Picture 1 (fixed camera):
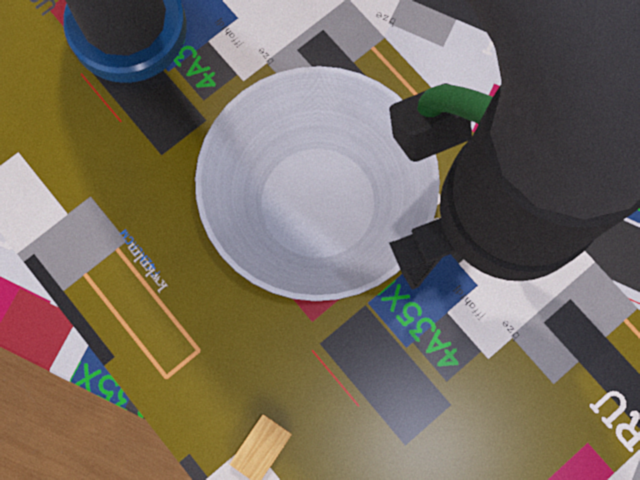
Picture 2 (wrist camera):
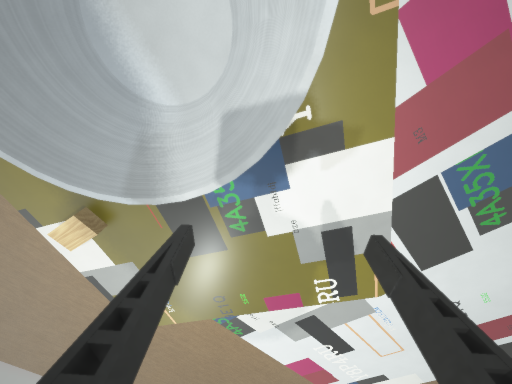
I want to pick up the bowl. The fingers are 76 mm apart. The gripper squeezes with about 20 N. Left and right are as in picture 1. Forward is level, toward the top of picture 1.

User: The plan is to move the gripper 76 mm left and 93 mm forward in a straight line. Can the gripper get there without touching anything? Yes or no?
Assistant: Yes
